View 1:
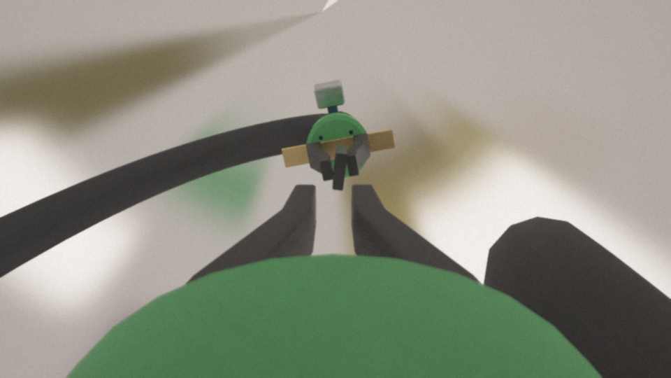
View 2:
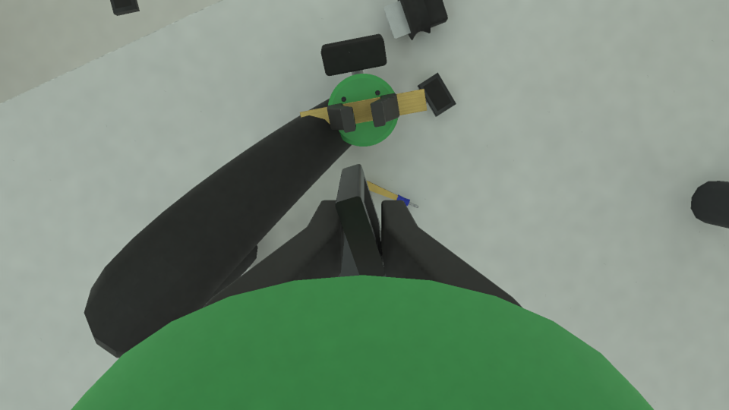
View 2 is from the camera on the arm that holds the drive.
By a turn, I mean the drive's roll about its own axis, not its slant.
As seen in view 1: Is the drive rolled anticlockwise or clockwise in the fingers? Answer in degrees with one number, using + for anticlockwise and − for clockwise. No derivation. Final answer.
-17
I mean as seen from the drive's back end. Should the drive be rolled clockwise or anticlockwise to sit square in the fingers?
clockwise
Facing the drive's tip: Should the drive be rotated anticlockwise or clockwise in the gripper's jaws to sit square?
anticlockwise
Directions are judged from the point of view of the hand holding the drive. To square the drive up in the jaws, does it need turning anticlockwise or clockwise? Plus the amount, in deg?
clockwise, 17°
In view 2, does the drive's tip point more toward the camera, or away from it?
away
